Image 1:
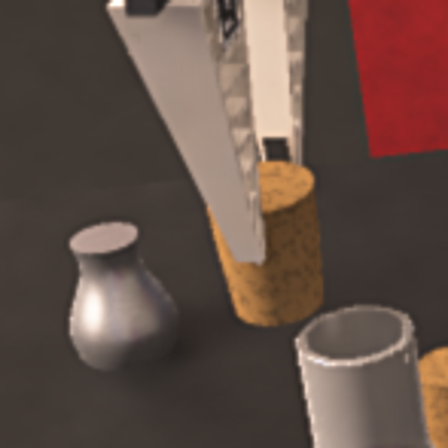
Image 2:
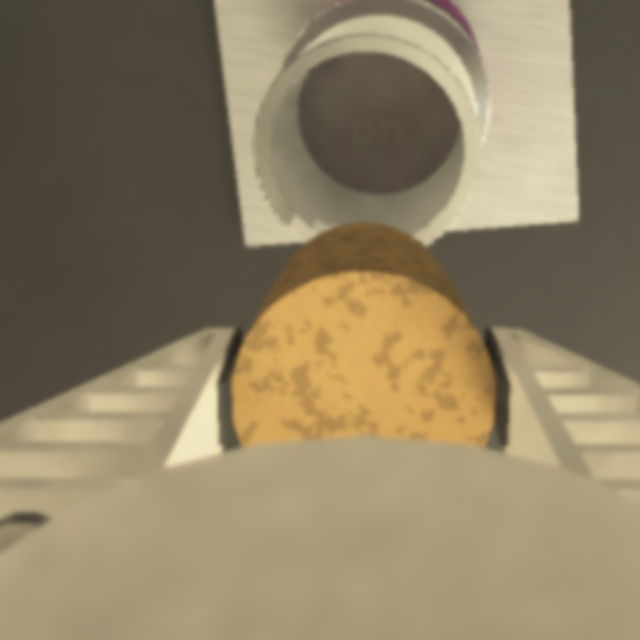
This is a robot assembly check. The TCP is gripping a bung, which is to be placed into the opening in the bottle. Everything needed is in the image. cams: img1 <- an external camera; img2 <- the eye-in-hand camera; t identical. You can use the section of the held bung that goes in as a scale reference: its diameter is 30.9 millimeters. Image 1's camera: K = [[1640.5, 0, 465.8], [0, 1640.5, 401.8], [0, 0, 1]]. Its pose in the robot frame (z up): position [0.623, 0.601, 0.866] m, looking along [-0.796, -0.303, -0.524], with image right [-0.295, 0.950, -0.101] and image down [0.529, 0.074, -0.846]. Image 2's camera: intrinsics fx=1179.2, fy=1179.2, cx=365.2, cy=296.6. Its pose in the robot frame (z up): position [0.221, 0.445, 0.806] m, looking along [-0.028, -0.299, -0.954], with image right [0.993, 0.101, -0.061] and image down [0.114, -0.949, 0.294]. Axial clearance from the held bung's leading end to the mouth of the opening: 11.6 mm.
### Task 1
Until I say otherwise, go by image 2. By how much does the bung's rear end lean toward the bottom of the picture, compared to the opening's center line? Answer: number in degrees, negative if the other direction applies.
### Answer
-1

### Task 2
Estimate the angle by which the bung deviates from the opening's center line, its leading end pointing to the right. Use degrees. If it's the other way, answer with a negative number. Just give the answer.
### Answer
-4

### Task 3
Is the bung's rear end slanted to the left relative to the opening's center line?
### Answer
No

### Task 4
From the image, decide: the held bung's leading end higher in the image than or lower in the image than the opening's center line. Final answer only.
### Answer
Lower

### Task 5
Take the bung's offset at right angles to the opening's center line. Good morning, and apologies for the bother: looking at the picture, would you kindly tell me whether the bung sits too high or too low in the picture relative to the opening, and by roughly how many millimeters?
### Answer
Too low, by 23 mm
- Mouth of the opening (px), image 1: (355, 334)
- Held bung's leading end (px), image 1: (279, 301)
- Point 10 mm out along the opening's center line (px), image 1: (350, 306)
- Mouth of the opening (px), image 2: (366, 150)
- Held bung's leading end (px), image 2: (363, 308)
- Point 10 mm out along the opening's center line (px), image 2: (362, 162)
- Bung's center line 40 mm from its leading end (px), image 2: (363, 399)
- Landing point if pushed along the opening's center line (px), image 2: (368, 287)
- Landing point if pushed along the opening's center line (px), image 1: (285, 333)
